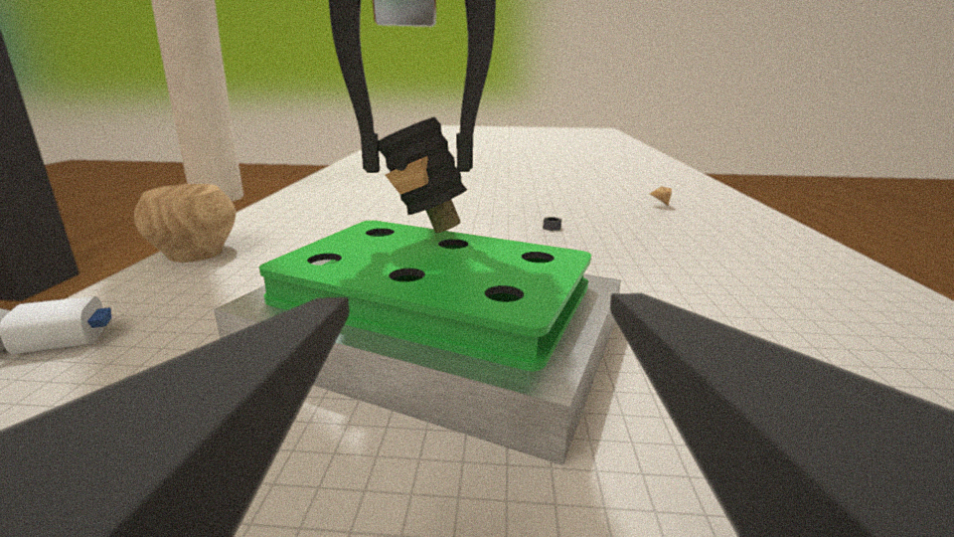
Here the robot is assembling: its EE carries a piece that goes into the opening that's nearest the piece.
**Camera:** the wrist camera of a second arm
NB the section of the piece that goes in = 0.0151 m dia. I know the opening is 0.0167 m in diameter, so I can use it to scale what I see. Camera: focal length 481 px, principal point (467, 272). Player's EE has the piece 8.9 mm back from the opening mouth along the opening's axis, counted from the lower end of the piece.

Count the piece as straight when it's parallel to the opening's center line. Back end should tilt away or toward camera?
toward
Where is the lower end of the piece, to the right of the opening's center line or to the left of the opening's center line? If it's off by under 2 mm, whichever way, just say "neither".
Left
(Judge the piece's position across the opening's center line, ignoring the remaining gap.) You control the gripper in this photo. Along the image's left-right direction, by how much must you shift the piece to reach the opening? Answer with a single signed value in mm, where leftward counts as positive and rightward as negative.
-3 mm
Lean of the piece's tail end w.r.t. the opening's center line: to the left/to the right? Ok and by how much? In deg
Left, 22°
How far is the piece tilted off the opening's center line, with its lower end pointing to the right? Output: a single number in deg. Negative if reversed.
22
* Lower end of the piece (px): (448, 227)
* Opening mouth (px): (453, 243)
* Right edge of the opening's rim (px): (468, 243)
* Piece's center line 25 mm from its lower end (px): (429, 183)
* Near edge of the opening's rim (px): (453, 248)
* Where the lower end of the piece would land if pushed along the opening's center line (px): (448, 243)
